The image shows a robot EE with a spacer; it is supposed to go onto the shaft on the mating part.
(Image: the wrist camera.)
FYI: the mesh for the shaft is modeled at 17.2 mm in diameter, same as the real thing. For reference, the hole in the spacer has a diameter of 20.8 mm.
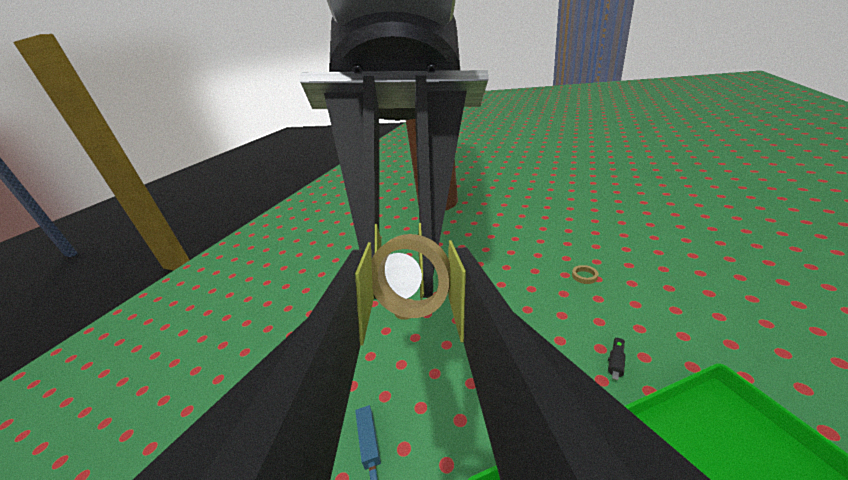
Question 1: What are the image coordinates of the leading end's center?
(413, 272)
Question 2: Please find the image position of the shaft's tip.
(398, 276)
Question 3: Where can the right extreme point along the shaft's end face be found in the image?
(421, 276)
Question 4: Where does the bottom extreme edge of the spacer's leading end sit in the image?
(416, 309)
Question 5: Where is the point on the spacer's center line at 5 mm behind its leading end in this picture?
(408, 277)
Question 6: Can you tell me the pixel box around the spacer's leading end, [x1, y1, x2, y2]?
[375, 234, 452, 309]
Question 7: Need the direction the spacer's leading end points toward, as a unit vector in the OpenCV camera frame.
[0.25, -0.24, 0.94]
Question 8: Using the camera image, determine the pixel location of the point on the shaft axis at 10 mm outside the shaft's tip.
(397, 276)
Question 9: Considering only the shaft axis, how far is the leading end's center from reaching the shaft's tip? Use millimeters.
Can't tell exactly when looking along the axis: probably 4 to 17 mm. A look from the side would help.
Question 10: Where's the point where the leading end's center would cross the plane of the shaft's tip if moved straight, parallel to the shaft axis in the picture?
(412, 273)
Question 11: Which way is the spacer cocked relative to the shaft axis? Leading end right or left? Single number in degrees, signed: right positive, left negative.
16.2
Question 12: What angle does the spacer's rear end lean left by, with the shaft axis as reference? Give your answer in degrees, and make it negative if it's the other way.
16.2
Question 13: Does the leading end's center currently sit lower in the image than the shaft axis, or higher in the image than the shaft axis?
higher
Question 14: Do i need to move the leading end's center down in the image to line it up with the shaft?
yes
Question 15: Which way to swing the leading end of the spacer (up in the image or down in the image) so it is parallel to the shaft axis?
down
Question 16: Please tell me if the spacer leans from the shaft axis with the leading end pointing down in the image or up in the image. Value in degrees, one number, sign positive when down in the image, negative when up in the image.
-20.1
